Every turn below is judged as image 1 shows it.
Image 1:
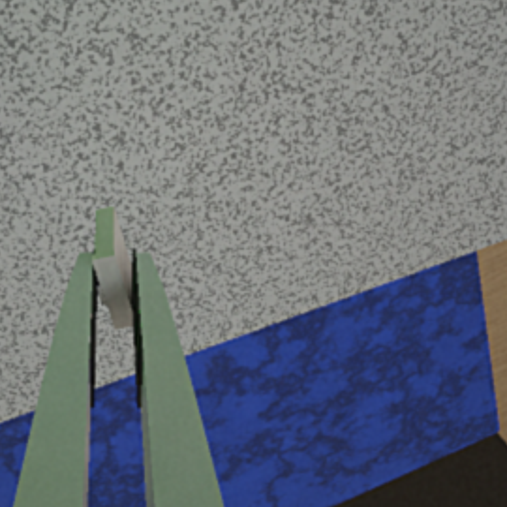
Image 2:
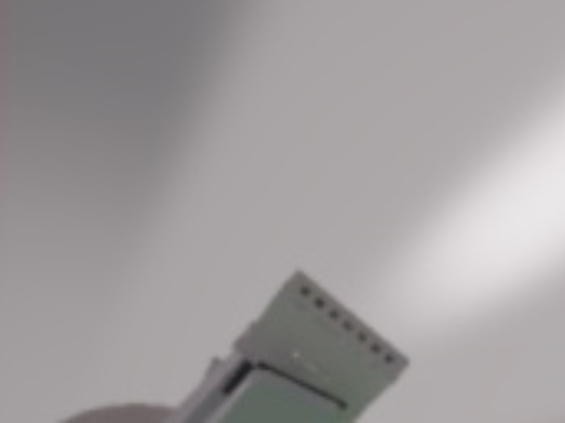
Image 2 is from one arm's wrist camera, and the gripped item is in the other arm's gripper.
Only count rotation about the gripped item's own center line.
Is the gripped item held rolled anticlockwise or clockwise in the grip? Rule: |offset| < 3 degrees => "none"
Anticlockwise

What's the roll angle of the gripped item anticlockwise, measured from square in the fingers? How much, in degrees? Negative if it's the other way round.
14
